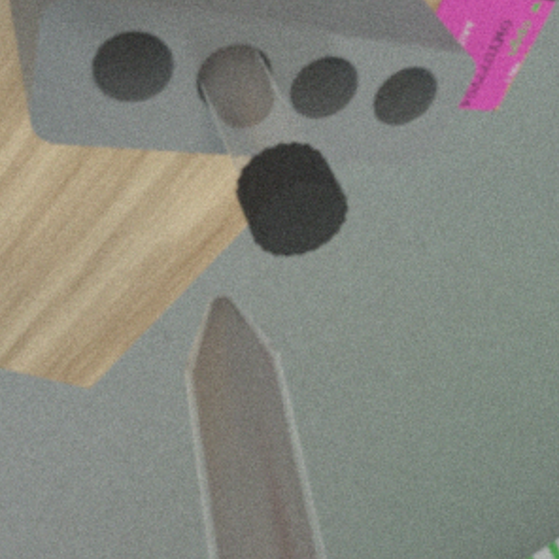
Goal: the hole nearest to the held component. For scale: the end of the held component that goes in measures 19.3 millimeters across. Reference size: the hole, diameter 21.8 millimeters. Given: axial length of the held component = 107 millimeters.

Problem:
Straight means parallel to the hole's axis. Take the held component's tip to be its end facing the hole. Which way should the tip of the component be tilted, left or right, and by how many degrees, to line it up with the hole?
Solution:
Left, 7 degrees

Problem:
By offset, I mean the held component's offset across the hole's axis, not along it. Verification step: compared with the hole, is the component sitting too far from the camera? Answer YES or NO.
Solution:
YES

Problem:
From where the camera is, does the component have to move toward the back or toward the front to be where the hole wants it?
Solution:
front

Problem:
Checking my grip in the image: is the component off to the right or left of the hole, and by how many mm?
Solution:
Right, 2.0 mm
